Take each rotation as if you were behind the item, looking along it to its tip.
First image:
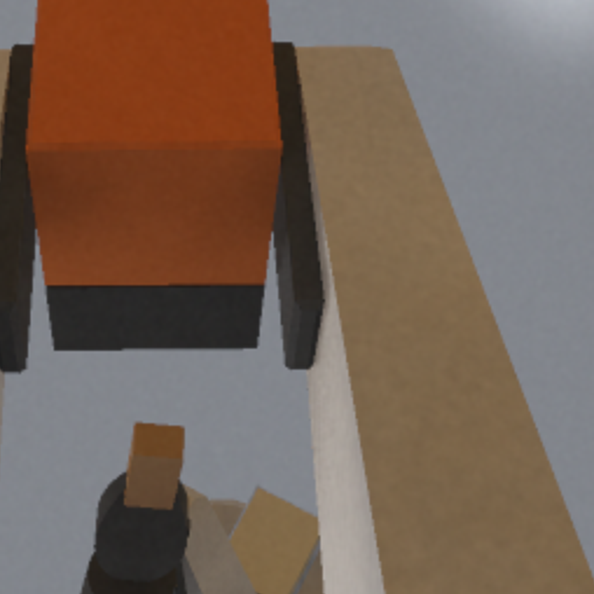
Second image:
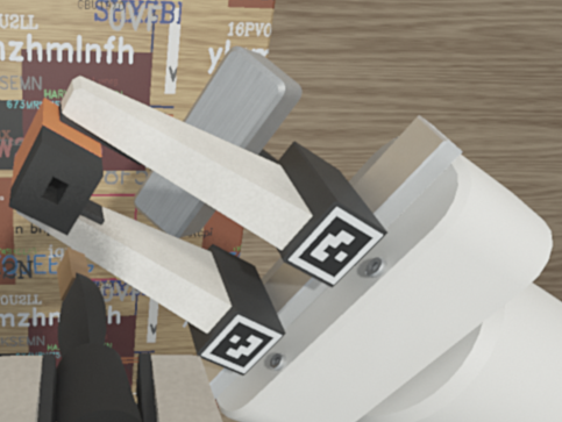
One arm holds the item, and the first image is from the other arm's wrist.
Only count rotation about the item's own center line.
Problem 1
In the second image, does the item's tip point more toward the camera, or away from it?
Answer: away
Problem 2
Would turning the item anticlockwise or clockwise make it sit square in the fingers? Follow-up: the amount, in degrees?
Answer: anticlockwise, 27°
